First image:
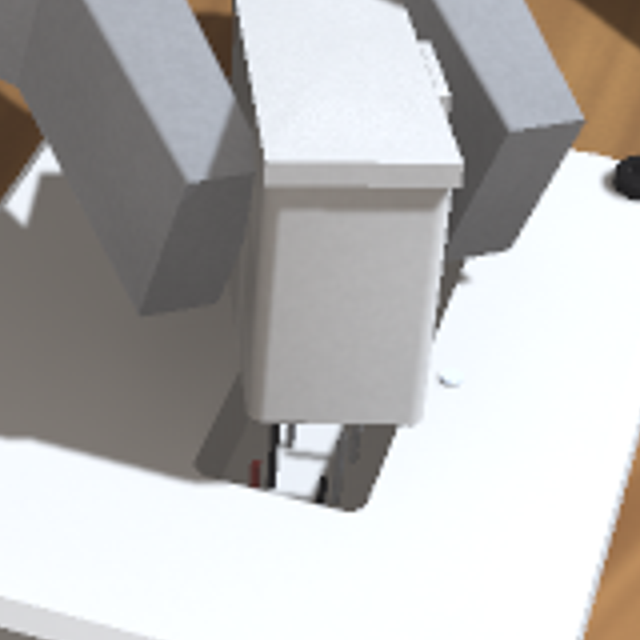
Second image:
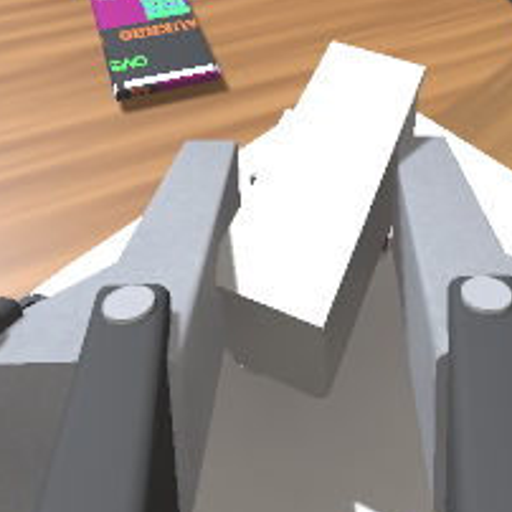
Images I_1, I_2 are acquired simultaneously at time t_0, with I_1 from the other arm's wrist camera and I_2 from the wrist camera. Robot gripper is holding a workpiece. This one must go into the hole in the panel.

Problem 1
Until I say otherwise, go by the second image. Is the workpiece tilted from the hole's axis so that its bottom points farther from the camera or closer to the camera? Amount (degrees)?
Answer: 9 degrees farther

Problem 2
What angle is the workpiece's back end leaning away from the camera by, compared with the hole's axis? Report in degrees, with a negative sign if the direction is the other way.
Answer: -9

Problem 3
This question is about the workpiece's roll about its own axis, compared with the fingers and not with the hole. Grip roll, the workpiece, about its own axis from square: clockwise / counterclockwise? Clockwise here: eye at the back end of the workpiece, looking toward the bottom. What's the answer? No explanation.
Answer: Clockwise

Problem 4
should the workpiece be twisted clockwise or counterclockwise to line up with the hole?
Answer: clockwise

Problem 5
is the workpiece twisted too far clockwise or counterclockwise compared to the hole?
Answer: counterclockwise

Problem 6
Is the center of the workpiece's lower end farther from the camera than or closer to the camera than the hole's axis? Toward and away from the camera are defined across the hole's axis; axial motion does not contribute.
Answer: Closer

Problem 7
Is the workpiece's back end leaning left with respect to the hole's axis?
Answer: Yes

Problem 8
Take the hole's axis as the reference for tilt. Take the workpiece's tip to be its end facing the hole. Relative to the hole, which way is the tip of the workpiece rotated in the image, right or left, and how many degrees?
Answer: Right, 4 degrees
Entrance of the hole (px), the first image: (338, 353)
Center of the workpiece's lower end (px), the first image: (313, 314)
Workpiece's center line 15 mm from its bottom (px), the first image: (327, 160)
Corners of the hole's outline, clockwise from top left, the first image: (317, 216), (471, 248), (362, 515), (188, 472)
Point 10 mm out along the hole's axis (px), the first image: (346, 265)
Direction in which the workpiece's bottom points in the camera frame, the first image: [-0.01, 0.85, 0.52]
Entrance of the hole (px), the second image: (317, 256)
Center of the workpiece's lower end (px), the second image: (330, 251)
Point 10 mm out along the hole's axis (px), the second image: (321, 213)
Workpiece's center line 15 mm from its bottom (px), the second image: (329, 196)
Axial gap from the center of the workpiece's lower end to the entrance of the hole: 3.7 mm
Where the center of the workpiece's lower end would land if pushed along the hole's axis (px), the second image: (328, 267)
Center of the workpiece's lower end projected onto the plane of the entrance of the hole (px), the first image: (310, 346)

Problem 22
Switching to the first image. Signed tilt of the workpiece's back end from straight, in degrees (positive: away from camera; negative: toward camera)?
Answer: +10°

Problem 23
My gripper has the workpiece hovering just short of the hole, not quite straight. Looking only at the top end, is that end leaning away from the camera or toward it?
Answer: Away from the camera.
